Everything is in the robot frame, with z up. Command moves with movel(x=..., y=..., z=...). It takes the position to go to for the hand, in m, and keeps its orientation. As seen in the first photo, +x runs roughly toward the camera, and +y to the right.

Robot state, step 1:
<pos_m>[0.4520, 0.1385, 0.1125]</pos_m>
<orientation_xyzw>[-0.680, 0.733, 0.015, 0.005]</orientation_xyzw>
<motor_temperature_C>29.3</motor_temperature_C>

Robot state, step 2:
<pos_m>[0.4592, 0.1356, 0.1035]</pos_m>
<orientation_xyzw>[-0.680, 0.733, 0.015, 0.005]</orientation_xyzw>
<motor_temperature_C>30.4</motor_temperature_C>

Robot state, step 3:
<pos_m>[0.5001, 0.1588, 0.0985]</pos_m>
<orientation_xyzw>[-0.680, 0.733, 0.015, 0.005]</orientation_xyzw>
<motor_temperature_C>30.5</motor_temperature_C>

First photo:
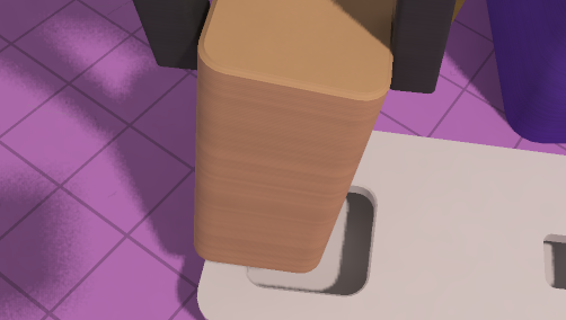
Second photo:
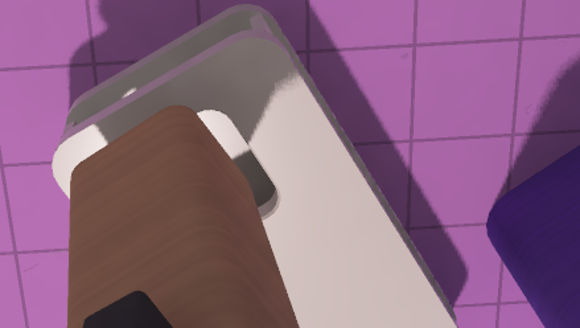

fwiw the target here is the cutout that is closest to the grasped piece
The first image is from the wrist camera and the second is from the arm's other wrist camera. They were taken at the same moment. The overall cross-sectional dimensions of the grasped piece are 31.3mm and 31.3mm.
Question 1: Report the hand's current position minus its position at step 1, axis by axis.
[0.0481, 0.0203, -0.0140]

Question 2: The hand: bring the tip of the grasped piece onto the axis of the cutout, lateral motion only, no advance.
movel(x=0.5000, y=0.1711, z=0.0985)

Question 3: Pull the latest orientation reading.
[-0.680, 0.733, 0.015, 0.005]
